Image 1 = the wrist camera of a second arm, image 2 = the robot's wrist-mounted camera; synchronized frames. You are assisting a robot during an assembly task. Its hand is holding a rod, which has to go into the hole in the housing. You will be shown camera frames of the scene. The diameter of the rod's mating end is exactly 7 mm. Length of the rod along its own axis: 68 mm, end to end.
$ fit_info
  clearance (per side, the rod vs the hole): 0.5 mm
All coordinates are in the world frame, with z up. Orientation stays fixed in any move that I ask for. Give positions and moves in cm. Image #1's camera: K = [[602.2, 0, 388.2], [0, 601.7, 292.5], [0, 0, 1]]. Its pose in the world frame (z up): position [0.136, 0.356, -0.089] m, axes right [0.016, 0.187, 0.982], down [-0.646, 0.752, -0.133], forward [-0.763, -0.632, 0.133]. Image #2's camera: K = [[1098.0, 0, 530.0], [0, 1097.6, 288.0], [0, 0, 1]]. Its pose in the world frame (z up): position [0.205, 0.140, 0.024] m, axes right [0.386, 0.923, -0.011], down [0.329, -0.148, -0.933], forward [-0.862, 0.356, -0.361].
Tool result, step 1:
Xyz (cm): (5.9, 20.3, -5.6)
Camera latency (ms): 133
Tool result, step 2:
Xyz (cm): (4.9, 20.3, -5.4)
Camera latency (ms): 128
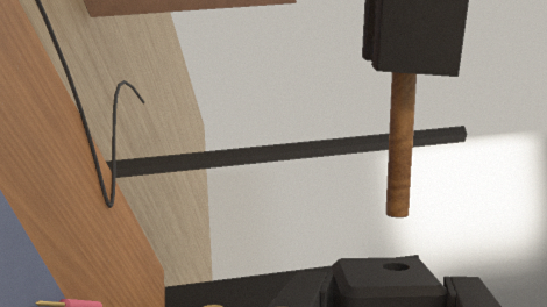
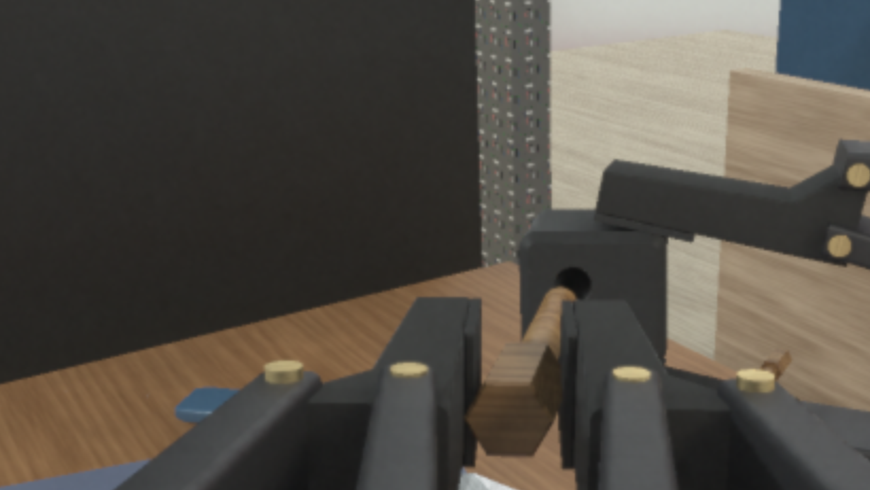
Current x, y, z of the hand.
(4.9, 20.3, -5.4)
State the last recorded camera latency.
128 ms
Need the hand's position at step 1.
(5.9, 20.3, -5.6)
